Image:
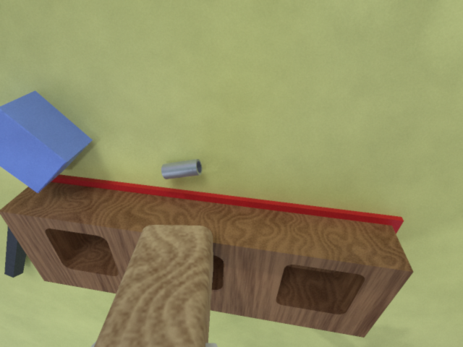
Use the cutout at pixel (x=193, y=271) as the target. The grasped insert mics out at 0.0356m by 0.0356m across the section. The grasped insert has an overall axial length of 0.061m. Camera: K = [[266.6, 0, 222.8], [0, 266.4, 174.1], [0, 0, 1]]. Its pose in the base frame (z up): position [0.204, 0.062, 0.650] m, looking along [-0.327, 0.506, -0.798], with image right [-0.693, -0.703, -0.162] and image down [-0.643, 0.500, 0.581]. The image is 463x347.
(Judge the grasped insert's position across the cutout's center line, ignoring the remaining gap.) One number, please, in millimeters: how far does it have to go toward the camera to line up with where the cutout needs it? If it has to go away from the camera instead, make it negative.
-25.8 mm
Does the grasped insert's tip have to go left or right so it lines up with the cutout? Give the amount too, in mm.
Right, 11.5 mm
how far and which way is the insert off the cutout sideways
11.5 mm left
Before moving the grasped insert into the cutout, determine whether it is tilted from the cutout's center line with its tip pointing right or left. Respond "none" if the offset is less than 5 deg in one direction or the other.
Left
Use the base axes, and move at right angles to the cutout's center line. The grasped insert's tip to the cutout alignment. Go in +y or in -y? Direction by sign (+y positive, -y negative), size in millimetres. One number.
16.6
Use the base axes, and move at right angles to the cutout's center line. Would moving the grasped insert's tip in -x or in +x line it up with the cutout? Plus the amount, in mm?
-x, 22.9 mm
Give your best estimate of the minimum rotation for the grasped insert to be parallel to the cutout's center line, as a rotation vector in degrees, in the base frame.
[-10, 1, 0]
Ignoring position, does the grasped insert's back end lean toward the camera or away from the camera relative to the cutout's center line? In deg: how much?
Toward, 8 deg
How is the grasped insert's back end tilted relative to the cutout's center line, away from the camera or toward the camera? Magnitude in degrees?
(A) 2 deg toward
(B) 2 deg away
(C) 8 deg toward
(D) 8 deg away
C
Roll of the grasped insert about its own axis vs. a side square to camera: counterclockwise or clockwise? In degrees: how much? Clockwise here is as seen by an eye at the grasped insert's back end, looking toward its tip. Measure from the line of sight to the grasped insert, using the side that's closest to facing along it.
Counterclockwise, 13 deg
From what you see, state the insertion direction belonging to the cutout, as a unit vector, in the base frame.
[0.00, 0.00, -1.00]
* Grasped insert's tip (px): (178, 251)
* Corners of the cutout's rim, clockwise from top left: (162, 248), (223, 257), (222, 292), (168, 283)
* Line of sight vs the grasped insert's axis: 47 deg
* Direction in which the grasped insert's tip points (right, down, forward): [0.02, -0.49, 0.87]
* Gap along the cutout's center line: 7.7 mm
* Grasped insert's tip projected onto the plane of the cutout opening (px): (183, 240)
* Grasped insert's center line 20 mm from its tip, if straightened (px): (166, 286)
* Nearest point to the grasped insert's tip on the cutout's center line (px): (190, 282)
